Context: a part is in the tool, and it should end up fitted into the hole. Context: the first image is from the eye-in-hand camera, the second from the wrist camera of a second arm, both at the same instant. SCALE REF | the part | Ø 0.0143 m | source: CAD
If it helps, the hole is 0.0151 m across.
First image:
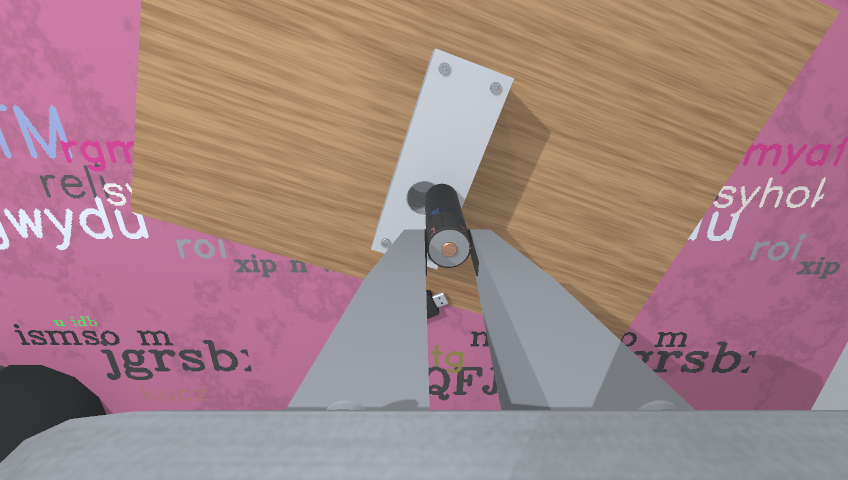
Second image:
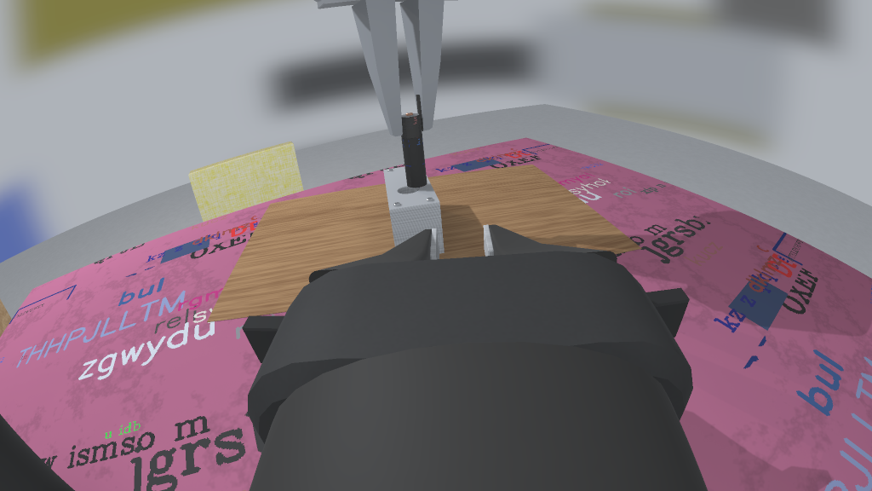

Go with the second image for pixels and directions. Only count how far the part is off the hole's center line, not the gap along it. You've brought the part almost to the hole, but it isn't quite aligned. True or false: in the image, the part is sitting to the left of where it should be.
False
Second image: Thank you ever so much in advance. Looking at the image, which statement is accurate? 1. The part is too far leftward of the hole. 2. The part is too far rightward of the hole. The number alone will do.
2
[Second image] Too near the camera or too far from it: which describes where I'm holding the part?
Too far from it.
